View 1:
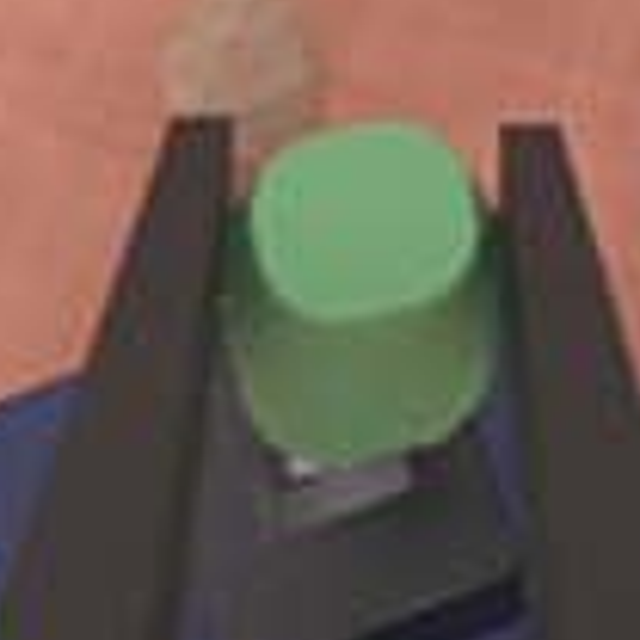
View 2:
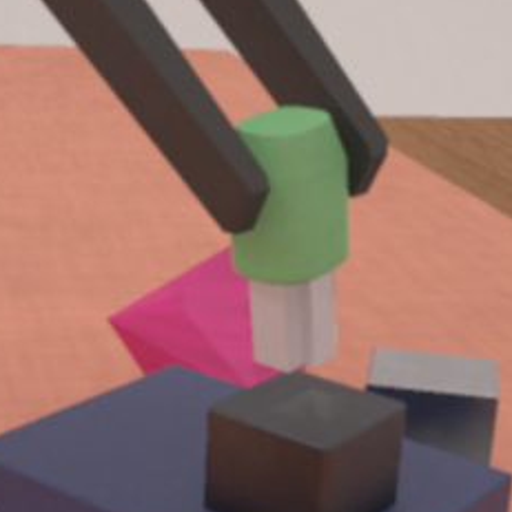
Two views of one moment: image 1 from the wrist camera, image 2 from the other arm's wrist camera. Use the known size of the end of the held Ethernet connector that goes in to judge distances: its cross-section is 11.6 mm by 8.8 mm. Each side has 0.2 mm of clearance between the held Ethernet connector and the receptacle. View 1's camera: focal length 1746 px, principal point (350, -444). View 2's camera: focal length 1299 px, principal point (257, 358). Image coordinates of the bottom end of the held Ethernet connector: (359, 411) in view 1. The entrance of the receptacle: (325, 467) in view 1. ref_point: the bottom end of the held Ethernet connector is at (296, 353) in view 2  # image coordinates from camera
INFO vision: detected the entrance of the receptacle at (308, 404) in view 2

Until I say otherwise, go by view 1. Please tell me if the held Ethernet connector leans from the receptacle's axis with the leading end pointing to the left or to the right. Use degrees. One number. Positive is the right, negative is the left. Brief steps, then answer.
Leading end at (359, 411)
30 mm back along its center line: (362, 257)
If it were straight, that would be at (280, 274)
The difference has a component of 80.9 px to the right
At about 16.15 px/mm, that's 80.9 / 16.15 = 5.0 mm
Its tail end leans asin(5.0 / 30) = 10° that way, so its leading end points to the left
Final answer: -10

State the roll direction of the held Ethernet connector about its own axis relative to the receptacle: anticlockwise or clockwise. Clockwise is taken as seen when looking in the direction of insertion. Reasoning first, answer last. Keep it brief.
Across its leading end, its midline runs from (282, 430) to (435, 391)
Matched to the receptacle, that would run from (284, 436) to (433, 386)
So it's rolled about 4° clockwise
Final answer: clockwise

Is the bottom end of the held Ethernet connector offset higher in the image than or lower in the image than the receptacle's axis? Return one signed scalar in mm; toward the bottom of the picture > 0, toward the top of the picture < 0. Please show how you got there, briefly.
Leading end at (359, 411), receptacle at (325, 467)
Gap along the axis ≈ 9.8 mm
Pushed straight in, it lands at (380, 446)
Its miss has a component of 18.9 px toward the top of the picture
Scale that way ≈ 14.04 px/mm
Offset = 18.9 / 14.04 = 1.3 mm
Final answer: -1.3

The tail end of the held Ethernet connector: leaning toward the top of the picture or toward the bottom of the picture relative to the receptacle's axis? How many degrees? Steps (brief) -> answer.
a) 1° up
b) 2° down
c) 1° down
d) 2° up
Leading end at (359, 411)
30 mm back along its center line: (362, 257)
If it were straight, that would be at (280, 274)
The difference has a component of 14.3 px toward the top of the picture
At about 16.76 px/mm, that's 14.3 / 16.76 = 0.9 mm
Its tail end leans asin(0.9 / 30) = 2° that way, so its leading end points toward the bottom of the picture
Final answer: d

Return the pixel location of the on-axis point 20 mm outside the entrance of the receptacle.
(275, 394)

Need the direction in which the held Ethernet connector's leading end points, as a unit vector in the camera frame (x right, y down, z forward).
[0.00, 0.67, 0.74]

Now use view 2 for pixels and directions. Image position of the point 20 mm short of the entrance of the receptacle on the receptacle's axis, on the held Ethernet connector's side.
(317, 282)

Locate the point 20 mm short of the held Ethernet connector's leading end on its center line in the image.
(289, 230)

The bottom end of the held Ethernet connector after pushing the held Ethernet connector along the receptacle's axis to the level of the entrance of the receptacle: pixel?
(291, 413)

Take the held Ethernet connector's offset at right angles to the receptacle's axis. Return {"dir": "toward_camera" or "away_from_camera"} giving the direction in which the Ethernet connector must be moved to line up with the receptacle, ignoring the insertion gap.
{"dir": "away_from_camera"}

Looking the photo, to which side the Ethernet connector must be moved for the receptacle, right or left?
Right

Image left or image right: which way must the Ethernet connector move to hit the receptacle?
Image right
